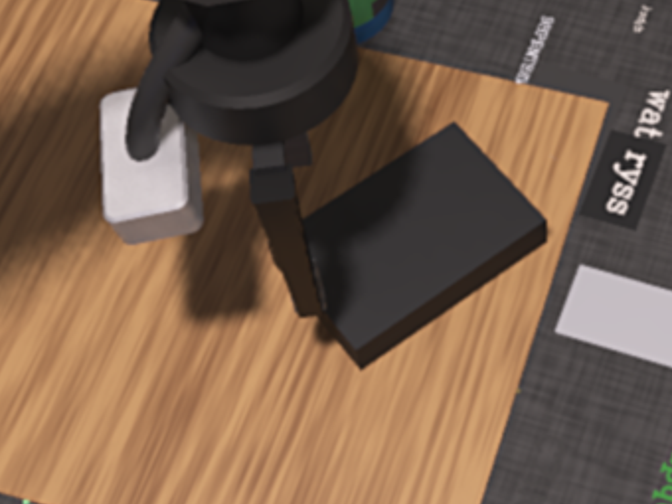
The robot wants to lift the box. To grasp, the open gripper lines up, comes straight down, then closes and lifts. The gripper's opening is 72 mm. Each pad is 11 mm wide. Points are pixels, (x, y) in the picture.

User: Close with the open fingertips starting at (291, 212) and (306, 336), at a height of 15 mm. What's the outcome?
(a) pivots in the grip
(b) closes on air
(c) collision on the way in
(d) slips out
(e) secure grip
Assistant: d
